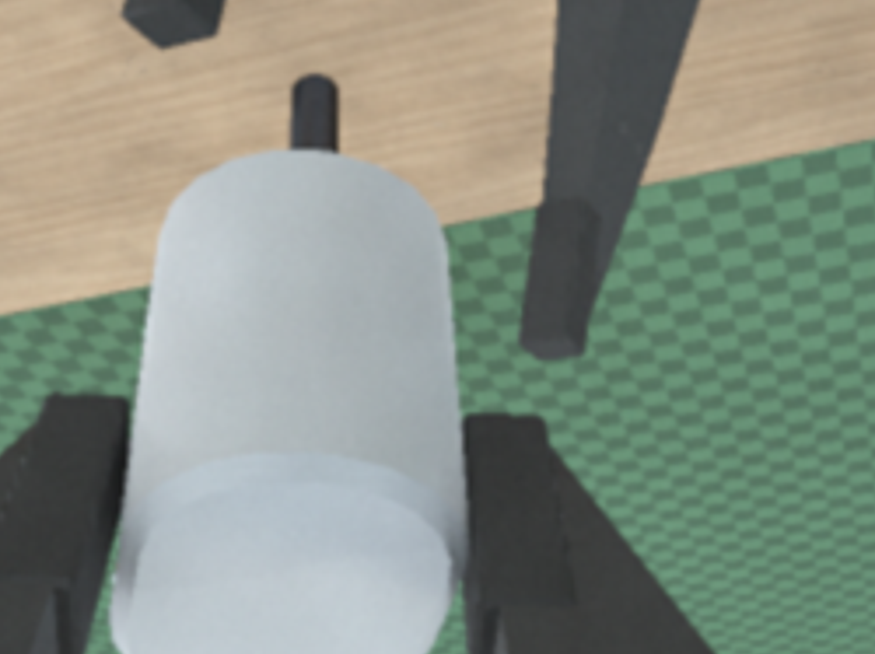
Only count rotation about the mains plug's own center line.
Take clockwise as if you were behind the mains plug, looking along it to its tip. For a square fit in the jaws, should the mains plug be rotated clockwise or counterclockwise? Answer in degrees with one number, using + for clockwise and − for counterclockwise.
-9
